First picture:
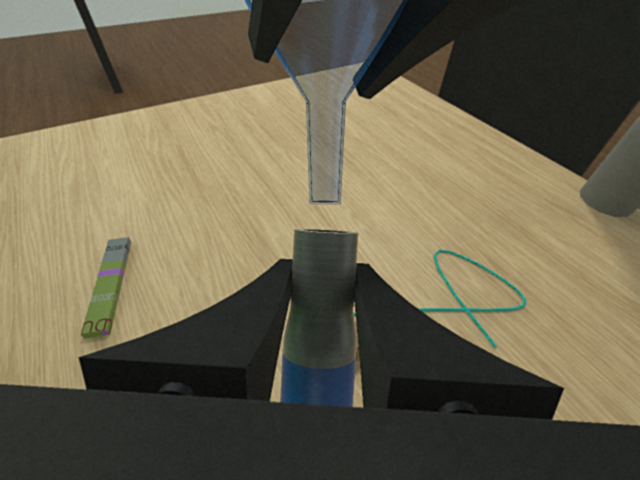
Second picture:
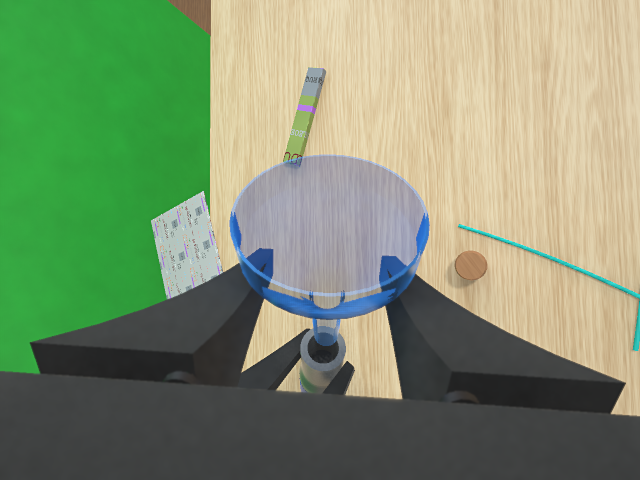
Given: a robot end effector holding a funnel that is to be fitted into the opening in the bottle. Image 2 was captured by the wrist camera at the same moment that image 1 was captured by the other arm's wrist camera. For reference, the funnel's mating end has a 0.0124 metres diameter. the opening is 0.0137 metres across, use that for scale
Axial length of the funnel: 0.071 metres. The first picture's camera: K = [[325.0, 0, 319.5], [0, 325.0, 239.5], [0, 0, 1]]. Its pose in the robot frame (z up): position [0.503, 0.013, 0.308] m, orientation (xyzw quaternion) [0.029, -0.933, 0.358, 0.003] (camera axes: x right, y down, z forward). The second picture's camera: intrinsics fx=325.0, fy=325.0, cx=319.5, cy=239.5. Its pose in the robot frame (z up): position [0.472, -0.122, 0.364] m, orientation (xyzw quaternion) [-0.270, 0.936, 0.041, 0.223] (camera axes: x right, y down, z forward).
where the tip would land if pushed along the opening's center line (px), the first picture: x=323, y=230
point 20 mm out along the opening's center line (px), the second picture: x=324, y=328
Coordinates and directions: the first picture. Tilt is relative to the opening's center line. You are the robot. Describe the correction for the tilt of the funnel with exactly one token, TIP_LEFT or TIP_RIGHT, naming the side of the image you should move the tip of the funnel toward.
TIP_LEFT
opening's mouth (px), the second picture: x=323, y=347
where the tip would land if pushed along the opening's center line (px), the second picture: x=325, y=342
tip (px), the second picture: x=326, y=334
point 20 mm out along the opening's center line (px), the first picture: x=329, y=164
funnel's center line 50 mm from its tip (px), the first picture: x=326, y=38
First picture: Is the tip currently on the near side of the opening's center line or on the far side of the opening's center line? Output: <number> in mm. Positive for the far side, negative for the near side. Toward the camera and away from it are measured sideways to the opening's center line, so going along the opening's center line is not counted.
2.5
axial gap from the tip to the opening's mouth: 8.2 mm
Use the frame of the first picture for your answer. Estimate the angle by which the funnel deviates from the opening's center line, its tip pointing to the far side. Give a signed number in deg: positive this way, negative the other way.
-1
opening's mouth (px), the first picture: x=326, y=231
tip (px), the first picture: x=325, y=204
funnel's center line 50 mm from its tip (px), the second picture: x=327, y=261
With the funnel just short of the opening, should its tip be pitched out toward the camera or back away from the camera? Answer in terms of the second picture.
Back away from the camera
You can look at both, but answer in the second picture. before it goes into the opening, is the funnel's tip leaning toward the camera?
yes
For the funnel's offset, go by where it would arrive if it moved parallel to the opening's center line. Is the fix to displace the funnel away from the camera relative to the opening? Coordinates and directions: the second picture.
No
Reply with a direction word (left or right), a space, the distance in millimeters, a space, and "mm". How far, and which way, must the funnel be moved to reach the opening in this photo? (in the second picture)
left 0.8 mm
